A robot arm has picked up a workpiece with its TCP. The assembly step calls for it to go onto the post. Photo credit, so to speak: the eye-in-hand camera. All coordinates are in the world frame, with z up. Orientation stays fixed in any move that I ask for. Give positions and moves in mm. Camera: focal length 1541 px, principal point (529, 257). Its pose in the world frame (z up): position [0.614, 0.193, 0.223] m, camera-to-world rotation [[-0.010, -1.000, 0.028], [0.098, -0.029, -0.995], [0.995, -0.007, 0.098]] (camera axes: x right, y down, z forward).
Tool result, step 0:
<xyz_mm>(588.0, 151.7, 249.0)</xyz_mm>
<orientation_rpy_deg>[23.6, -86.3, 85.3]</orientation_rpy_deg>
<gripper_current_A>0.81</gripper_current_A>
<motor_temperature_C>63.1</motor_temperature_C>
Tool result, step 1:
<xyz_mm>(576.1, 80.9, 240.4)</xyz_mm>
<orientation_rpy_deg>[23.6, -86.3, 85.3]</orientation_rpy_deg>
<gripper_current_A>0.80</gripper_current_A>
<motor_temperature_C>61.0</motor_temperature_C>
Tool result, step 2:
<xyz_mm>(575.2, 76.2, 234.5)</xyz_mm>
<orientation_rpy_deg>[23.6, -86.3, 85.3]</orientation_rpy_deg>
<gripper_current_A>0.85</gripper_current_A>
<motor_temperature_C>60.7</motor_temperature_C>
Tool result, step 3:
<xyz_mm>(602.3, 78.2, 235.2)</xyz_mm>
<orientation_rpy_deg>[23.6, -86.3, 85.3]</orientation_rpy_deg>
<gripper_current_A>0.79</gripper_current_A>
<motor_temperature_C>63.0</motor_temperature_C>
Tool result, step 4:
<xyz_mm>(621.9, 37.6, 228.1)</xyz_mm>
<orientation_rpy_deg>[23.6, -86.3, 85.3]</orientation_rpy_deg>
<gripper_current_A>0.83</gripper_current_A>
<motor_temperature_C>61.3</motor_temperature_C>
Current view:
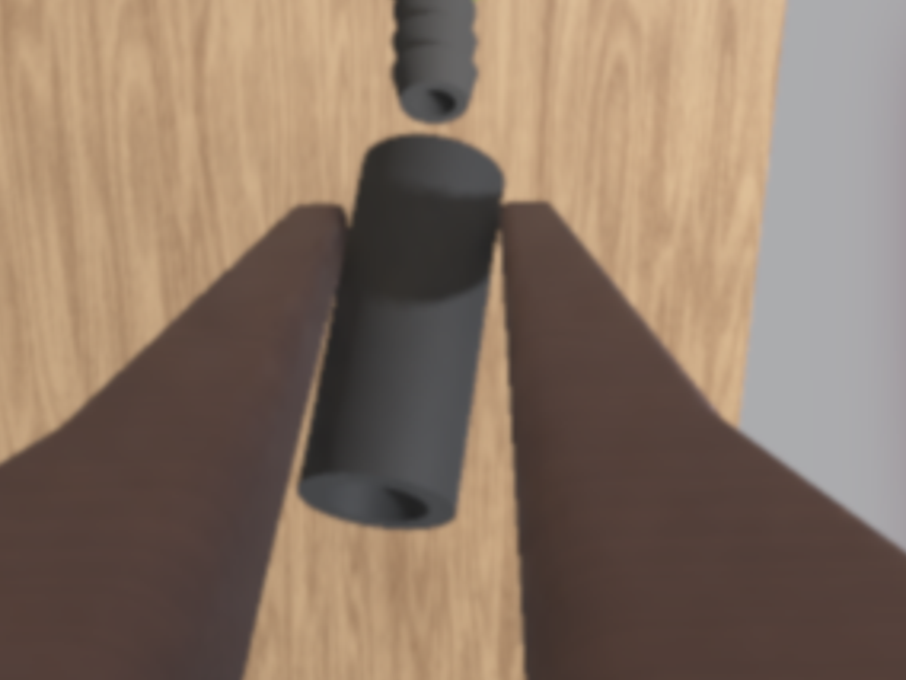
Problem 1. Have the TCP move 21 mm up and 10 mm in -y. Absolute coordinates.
(621.9, 27.6, 249.1)

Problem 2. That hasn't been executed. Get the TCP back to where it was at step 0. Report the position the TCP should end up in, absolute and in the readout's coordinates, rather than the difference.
(588.0, 151.7, 249.0)

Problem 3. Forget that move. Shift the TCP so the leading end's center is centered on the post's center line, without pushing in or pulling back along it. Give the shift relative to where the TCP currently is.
(0.0, -0.1, 0.0)
